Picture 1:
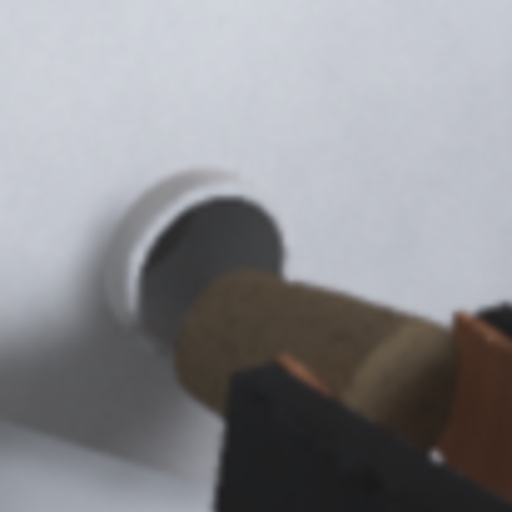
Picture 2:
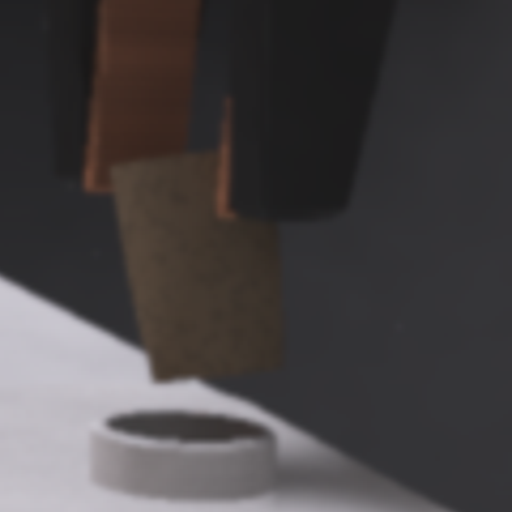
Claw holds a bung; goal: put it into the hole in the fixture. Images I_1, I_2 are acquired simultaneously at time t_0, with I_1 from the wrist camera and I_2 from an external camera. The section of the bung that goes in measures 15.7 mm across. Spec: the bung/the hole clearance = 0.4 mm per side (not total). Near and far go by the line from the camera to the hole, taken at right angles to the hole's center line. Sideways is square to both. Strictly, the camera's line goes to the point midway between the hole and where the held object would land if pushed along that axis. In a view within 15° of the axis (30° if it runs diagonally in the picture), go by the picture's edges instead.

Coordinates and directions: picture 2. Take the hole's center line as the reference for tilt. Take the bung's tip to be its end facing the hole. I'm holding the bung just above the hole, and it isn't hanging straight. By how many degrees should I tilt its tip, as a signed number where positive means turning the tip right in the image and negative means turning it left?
-11°

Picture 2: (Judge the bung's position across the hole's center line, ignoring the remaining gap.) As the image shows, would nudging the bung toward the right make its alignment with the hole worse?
Yes

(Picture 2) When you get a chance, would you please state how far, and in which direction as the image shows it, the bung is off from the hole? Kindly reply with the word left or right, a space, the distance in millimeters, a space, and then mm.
right 3 mm

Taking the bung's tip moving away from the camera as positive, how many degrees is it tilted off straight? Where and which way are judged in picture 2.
-10°

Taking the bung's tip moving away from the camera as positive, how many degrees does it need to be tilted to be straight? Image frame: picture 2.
10°

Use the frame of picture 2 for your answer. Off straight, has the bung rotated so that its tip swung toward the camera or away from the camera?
Toward the camera

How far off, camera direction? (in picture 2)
4 mm too far from the camera.
